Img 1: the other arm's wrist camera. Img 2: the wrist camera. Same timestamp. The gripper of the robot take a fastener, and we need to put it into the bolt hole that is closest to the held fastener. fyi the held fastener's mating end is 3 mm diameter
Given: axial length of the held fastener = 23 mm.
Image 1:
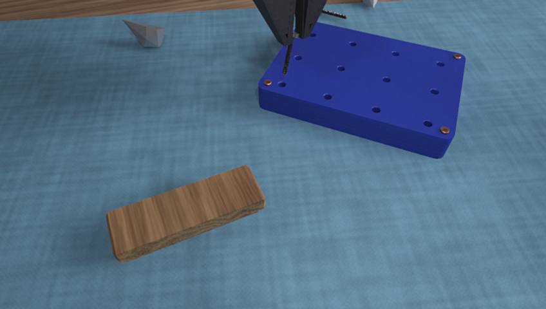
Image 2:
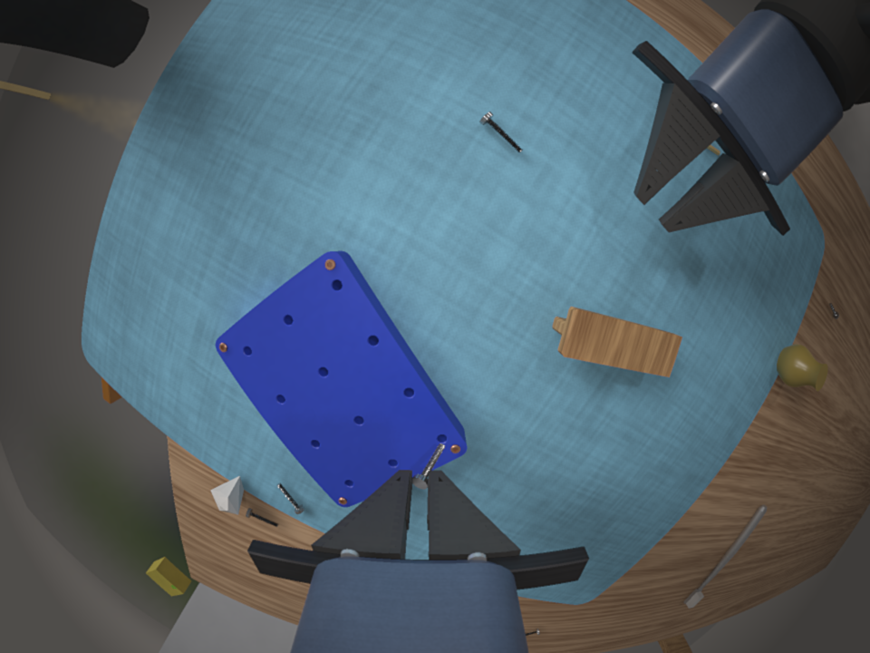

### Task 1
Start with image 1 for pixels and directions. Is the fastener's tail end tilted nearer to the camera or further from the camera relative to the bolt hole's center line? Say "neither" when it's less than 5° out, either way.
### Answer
Further
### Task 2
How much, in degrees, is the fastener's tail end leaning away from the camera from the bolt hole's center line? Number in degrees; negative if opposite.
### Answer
26
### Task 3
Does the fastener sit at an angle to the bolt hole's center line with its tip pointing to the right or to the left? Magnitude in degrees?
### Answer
10° left
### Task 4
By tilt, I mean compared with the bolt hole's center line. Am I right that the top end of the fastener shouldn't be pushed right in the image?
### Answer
Yes
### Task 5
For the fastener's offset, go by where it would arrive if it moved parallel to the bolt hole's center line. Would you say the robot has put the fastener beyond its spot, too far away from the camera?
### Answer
No
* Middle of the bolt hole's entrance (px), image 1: (281, 84)
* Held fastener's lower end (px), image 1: (284, 73)
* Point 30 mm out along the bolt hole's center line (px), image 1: (282, 39)
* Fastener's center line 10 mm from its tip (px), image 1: (288, 56)
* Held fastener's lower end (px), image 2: (442, 445)
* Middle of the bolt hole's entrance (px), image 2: (442, 439)
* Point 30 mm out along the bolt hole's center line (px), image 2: (443, 478)
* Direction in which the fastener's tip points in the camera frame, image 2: [0.41, -0.43, 0.81]
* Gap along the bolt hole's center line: 8.8 mm
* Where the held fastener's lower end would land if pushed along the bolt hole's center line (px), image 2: (441, 435)
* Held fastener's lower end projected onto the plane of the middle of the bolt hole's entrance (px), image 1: (284, 86)
